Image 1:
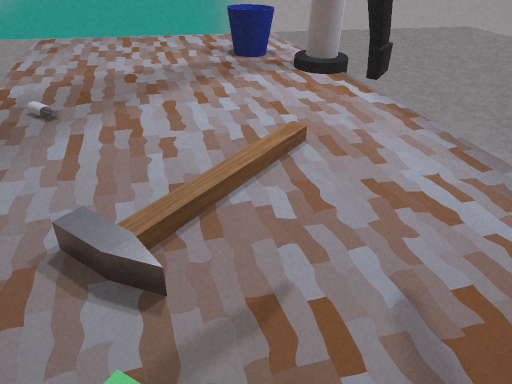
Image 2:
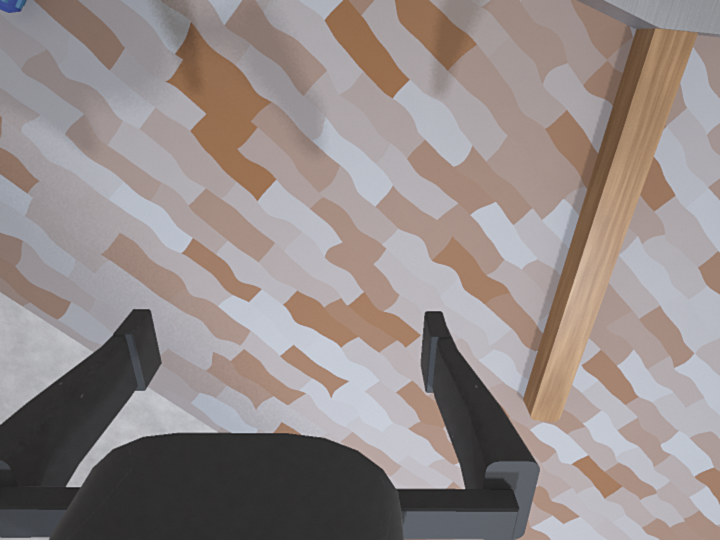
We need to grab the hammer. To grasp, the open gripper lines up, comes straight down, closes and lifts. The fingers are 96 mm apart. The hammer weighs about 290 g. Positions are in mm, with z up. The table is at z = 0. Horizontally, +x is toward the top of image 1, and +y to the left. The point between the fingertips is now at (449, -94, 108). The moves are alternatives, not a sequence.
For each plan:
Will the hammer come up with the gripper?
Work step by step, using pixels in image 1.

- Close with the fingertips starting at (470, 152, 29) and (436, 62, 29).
Open fingertips: (50, 189) and (178, 223)
Their height above the table: 29 mm
Way in: clear.
Between the pads: nothing. They close 7 mm short of it.
Answer: No.

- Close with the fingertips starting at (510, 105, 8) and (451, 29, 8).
Open fingertips: (141, 187) and (236, 236)
Their height above the table: 8 mm
Way in: clear.
The fingers overlap it by 8 mm from their tips.
Width at the pads: 18 mm
Once gripped, the pads press on it head-on.
Weight: about 290 g
Center of mass: (130, 232), 43 mm horizontally from the middle of where it's gripped
The pads can hold that.
Answer: Yes.

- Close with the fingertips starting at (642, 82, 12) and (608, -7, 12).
Open fingertips: (193, 119) and (280, 134)
Their height above the table: 12 mm
Way in: a finger hits the hammer at (289, 128).
Answer: No.

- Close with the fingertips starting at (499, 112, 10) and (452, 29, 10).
Open fingertips: (128, 192) and (237, 233)
Their height above the table: 10 mm
Way in: clear.
The fingers overlap it by 7 mm from their tips.
Width at the pads: 22 mm
Once gripped, the pads press on it head-on.
Weight: about 290 g
Center of mass: (130, 232), 35 mm horizontally from the middle of where it's gripped
The pads can hold that.
Answer: Yes.

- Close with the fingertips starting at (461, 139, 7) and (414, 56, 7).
Open fingertips: (72, 225) and (187, 278)
Their height above the table: 7 mm
Way in: clear.
The fingers overlap it by 15 mm from their tips.
Width at the pads: 83 mm
Once gripped, the pads press on it about 15° from head-on.
Weight: about 290 g
Center of mass: (130, 232), 12 mm horizontally from the middle of where it's gripped
The pads can hold that.
Answer: Yes.

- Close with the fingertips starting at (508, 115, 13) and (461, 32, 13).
Open fingertips: (127, 182) and (233, 221)
Their height above the table: 13 mm
Way in: clear.
The fingers overlap it by 4 mm from their tips.
Width at the pads: 20 mm
Once gripped, the pads press on it head-on.
Weight: about 290 g
Center of mass: (130, 232), 43 mm horizontally from the middle of where it's gripped
The pads can hold that.
Answer: Yes.

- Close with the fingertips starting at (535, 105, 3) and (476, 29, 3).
Open fingertips: (149, 176) and (238, 220)
Their height above the table: 3 mm
Way in: clear.
The fingers overlap it by 13 mm from their tips.
Width at the pads: 22 mm
Once gripped, the pads press on it head-on.
Weight: about 290 g
Center of mass: (130, 232), 62 mm horizontally from the middle of where it's gripped
The pads can hold that.
Answer: Yes.

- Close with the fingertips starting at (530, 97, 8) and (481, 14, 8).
Open fingertips: (157, 174) and (259, 210)
Their height above the table: 8 mm
Way in: clear.
The fingers overlap it by 8 mm from their tips.
Width at the pads: 20 mm
Once gripped, the pads press on it head-on.
Weight: about 290 g
Center of mass: (130, 232), 70 mm horizontally from the middle of where it's gripped
The pads can hold that.
Answer: Yes.
